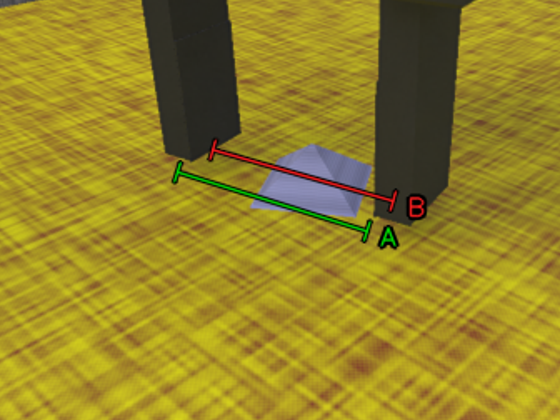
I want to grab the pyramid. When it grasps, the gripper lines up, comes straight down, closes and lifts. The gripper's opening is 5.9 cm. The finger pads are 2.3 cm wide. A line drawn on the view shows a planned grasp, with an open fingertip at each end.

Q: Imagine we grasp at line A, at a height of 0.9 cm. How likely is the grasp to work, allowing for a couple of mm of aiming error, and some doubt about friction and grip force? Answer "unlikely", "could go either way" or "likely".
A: unlikely
